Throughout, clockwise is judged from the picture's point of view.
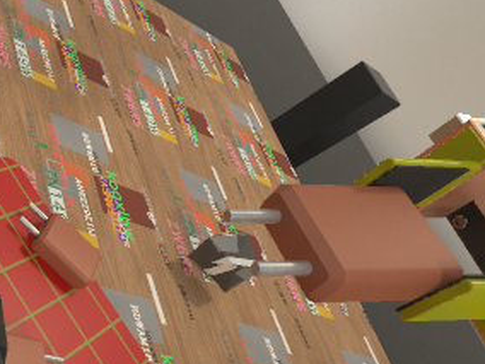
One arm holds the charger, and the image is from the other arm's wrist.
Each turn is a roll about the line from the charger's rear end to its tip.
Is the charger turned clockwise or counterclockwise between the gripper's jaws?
counterclockwise
